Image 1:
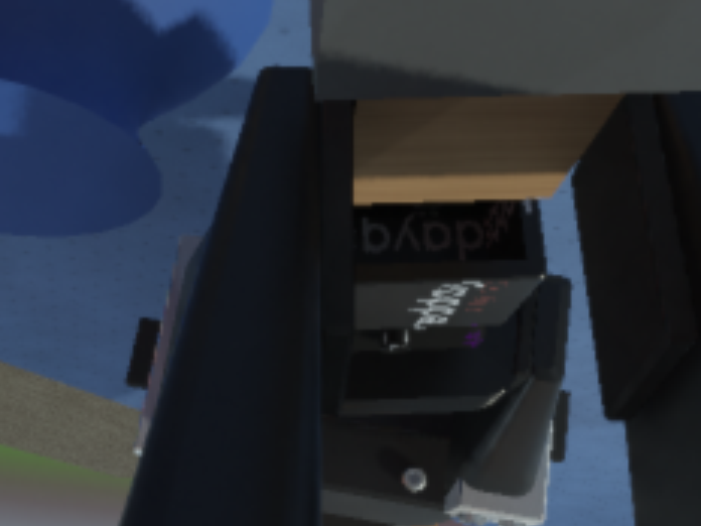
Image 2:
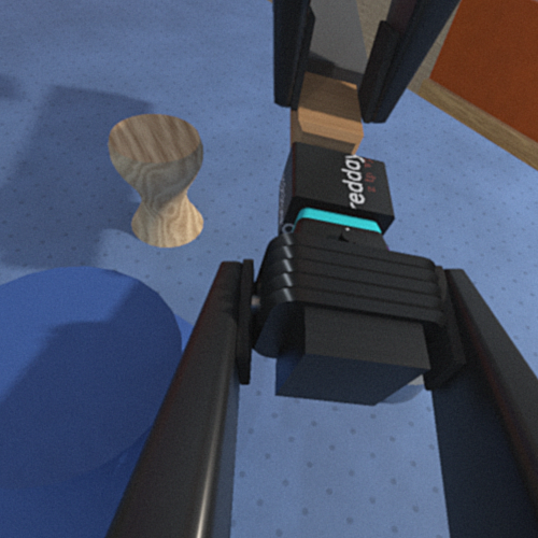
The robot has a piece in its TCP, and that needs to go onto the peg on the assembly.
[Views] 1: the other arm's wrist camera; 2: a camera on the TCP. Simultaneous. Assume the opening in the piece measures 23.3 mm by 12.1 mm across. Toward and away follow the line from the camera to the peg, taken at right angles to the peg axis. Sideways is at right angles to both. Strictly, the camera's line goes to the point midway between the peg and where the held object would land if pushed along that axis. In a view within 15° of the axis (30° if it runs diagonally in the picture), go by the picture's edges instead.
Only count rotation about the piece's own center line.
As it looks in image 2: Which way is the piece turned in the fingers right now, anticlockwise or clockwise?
Clockwise
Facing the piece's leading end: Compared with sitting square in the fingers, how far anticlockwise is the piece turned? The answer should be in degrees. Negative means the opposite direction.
12
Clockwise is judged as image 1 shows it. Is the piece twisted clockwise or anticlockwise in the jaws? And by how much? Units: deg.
Anticlockwise, 12°
